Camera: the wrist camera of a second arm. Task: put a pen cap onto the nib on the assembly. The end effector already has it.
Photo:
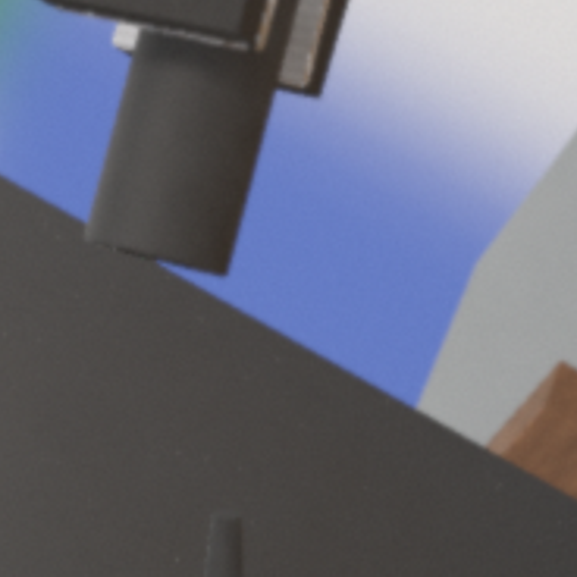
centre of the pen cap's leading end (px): [155, 259]
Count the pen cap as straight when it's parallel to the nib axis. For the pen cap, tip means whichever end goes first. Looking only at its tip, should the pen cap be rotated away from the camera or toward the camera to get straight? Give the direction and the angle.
Away from the camera, 11°
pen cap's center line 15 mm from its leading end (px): [198, 96]
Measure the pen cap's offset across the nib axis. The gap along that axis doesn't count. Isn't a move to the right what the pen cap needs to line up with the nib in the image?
Yes
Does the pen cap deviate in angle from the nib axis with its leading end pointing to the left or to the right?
left
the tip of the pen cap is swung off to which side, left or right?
left
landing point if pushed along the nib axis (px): [143, 497]
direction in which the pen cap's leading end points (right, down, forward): [-0.25, 0.97, -0.06]
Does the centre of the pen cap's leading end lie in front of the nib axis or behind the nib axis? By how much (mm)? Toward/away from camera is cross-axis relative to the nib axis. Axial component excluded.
3.5 mm behind
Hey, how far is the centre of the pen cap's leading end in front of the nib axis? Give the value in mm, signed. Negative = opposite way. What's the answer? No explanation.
-3.5
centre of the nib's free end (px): [227, 513]
